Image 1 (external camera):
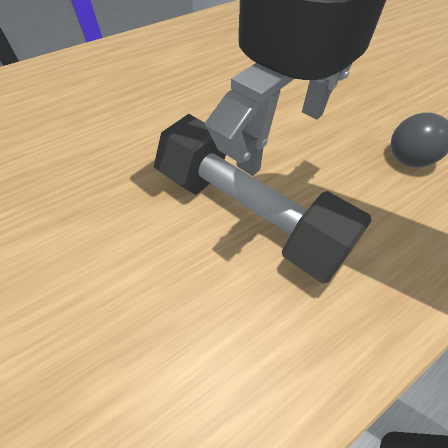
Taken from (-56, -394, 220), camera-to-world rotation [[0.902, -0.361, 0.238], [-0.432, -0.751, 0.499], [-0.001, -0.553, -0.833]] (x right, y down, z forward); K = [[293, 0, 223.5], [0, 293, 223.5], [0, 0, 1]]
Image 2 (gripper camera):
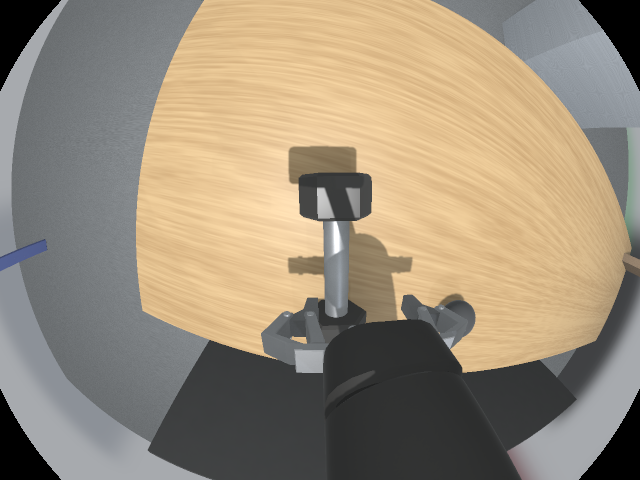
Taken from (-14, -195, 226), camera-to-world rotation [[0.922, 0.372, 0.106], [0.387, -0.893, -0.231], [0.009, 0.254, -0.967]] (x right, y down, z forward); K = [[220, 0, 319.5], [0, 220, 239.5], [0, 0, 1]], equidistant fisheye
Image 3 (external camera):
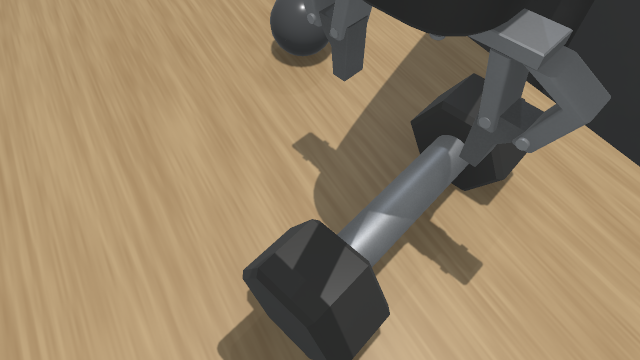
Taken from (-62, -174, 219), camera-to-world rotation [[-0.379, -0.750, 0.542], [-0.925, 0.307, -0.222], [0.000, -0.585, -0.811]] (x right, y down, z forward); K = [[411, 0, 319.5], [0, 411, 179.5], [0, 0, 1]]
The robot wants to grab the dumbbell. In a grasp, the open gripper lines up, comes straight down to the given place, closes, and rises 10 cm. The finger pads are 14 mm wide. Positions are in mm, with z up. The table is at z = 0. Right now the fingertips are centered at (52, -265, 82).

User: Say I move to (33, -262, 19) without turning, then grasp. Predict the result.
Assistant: It's held firmly, and lifts cleanly.

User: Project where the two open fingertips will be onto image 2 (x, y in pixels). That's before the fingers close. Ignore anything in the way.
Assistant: (302, 263) and (367, 263)

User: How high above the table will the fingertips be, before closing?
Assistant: 19 mm

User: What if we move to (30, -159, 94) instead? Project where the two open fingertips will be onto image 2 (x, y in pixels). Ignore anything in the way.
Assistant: (353, 156) and (449, 166)

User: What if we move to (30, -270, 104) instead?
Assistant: (285, 317) and (383, 316)

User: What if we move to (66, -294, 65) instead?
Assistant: (319, 326) and (391, 323)

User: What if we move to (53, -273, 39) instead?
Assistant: (316, 288) and (384, 287)
